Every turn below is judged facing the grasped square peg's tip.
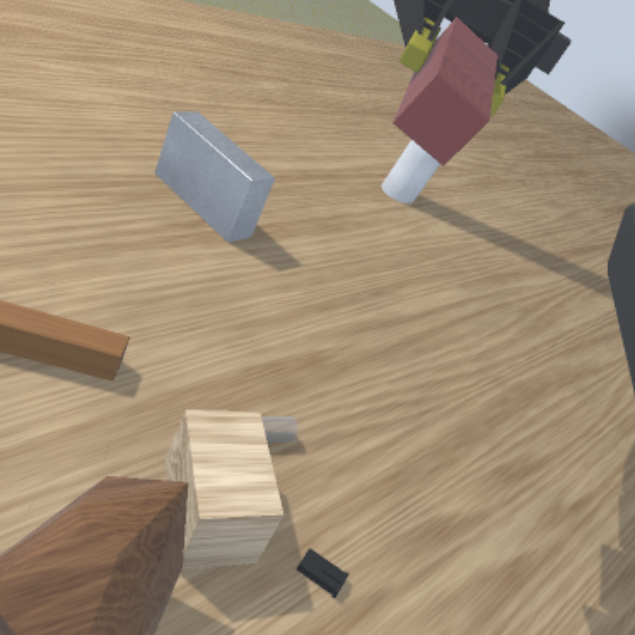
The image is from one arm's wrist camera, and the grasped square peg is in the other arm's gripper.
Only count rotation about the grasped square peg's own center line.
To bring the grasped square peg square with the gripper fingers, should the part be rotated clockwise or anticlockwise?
anticlockwise
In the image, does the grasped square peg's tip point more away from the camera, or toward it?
toward
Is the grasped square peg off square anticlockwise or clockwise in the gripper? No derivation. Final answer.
clockwise
